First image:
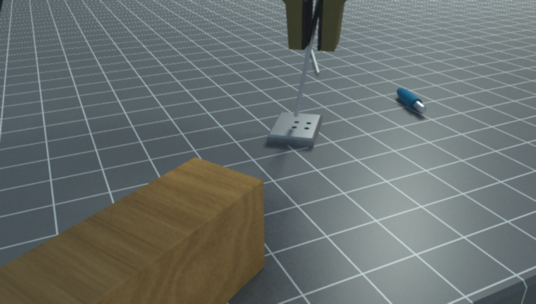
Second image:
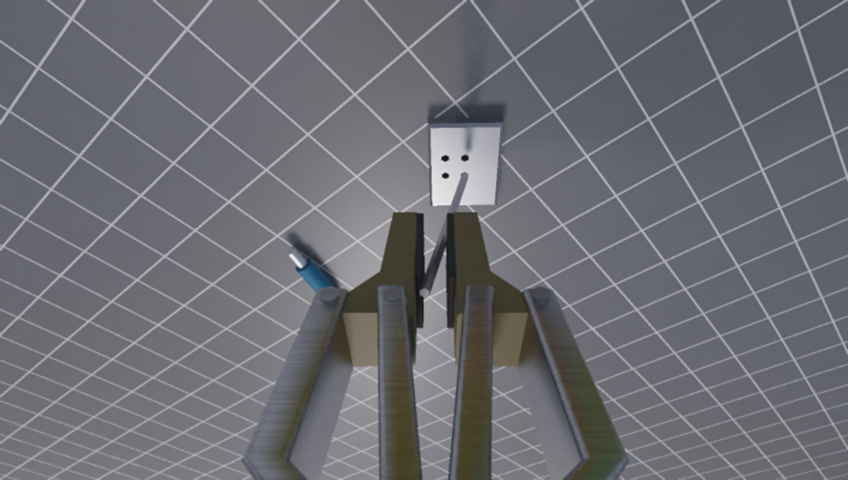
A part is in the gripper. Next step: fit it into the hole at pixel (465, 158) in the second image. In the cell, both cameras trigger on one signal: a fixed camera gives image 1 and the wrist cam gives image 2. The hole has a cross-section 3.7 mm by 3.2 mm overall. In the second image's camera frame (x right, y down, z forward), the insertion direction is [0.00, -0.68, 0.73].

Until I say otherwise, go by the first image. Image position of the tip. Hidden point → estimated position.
(295, 115)

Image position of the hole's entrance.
(294, 127)

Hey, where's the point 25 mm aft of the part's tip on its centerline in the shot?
(302, 82)

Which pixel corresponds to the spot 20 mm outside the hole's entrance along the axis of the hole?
(294, 97)

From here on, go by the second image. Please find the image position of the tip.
(465, 175)

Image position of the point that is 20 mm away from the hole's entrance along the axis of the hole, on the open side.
(467, 188)

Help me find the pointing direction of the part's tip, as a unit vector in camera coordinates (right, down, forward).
[0.19, -0.50, 0.84]

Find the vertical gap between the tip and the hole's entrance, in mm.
6.3 mm

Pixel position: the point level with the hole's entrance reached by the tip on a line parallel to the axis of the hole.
(464, 166)

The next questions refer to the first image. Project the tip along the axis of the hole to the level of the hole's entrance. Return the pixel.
(295, 124)

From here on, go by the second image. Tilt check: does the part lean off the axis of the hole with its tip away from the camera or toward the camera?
Away

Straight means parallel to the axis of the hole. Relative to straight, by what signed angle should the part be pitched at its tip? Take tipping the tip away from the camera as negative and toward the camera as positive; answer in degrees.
+13°

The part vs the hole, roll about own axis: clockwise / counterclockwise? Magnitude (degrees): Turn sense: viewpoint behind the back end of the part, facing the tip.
Unclear from this view: probably between 10° clockwise and 25° counterclockwise. I'd look again from closer, or from another side.

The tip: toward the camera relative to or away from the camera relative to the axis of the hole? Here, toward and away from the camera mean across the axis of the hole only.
Away

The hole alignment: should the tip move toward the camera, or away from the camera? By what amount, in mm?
Toward, 3.8 mm

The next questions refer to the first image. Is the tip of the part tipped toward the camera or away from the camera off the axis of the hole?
Away

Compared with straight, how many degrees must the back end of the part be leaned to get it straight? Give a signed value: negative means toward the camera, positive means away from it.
+14°

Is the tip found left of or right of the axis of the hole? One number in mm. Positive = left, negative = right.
-0.8

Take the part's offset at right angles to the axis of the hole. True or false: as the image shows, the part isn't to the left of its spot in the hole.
True

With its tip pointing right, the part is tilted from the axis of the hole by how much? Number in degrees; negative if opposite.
-8
